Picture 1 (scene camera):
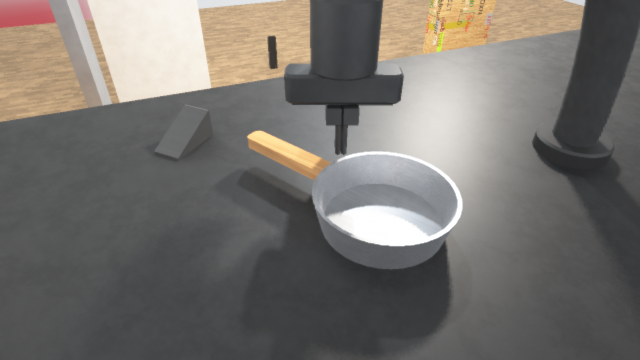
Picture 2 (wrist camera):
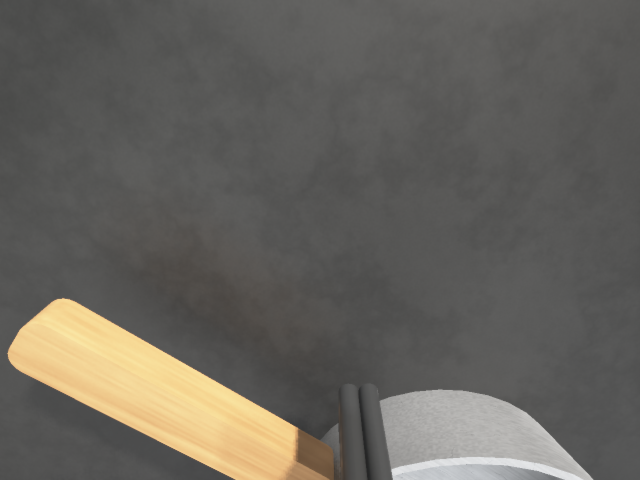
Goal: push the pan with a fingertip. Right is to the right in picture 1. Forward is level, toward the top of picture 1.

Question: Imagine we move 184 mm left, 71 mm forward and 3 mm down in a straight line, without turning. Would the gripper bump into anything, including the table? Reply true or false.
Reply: true
